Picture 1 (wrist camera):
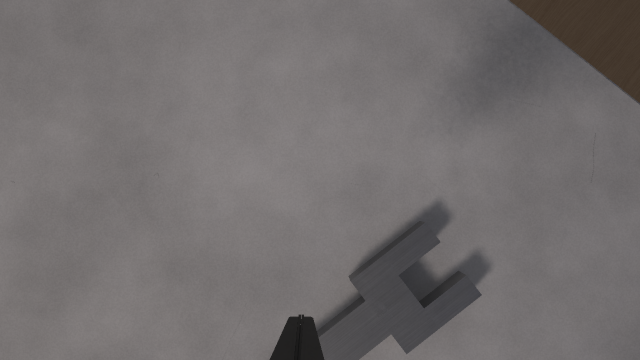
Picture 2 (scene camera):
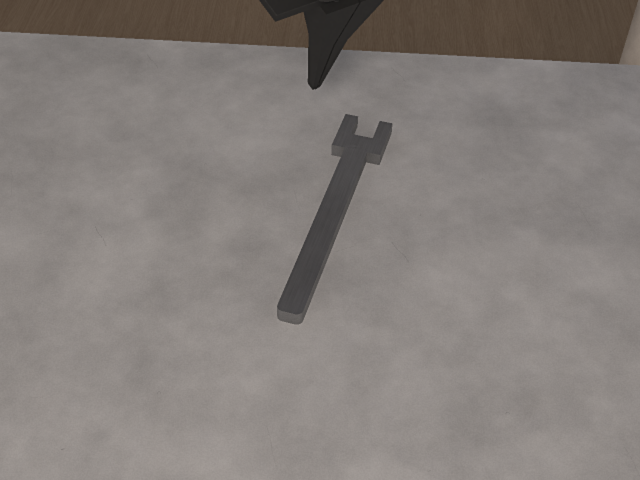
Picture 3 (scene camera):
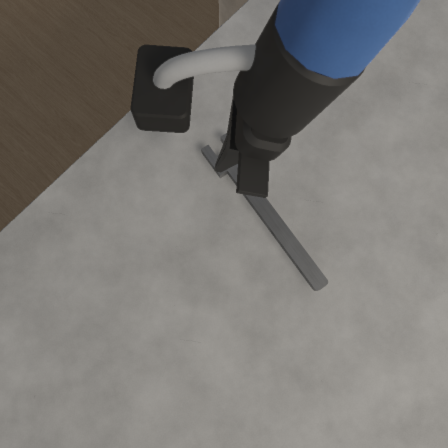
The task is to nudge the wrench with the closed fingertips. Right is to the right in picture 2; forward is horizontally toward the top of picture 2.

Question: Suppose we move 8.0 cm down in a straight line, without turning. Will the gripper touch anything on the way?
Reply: Yes.
